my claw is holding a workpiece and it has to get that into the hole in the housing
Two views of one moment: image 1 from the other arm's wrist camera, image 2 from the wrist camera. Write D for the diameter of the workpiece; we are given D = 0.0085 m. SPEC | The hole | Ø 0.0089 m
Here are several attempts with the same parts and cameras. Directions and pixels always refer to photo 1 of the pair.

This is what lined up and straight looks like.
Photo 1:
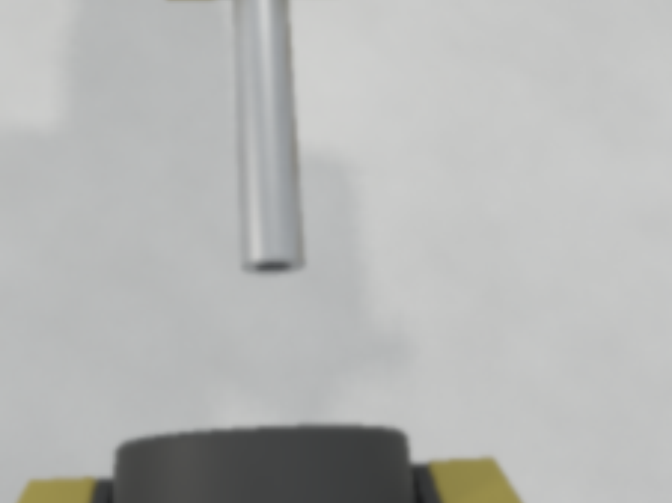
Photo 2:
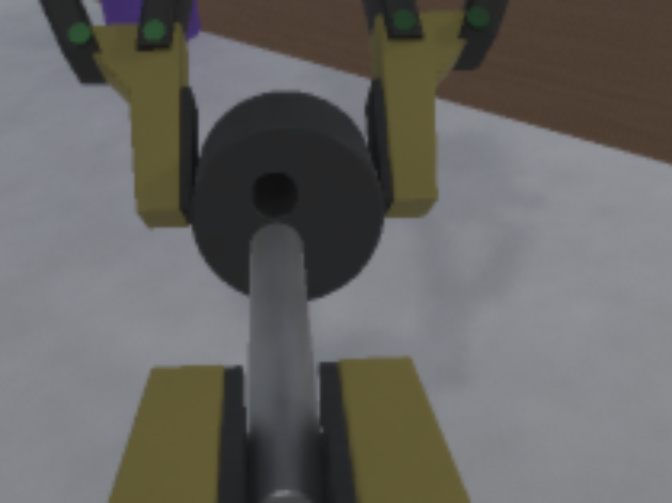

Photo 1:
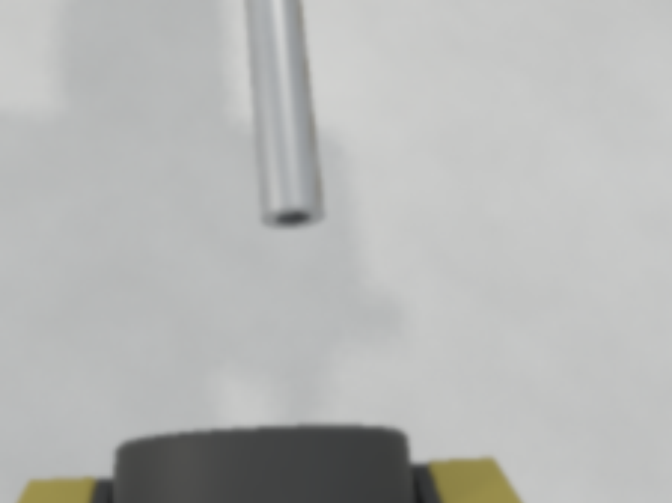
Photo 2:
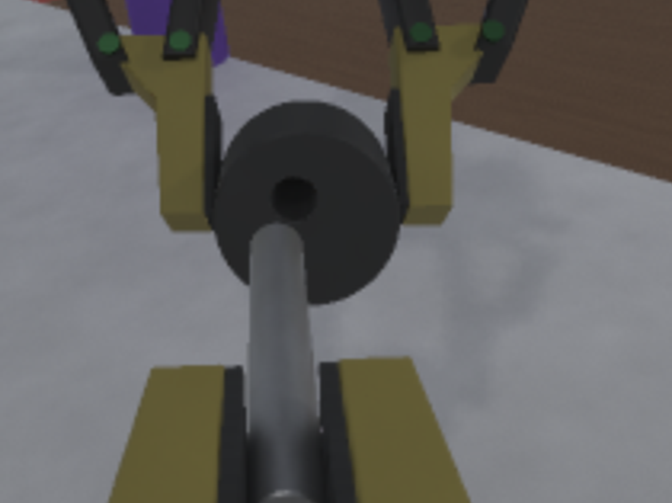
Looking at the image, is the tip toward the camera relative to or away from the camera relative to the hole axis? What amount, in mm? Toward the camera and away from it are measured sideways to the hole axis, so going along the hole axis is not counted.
2 mm toward
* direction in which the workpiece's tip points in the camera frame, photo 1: [0.08, 0.90, -0.44]
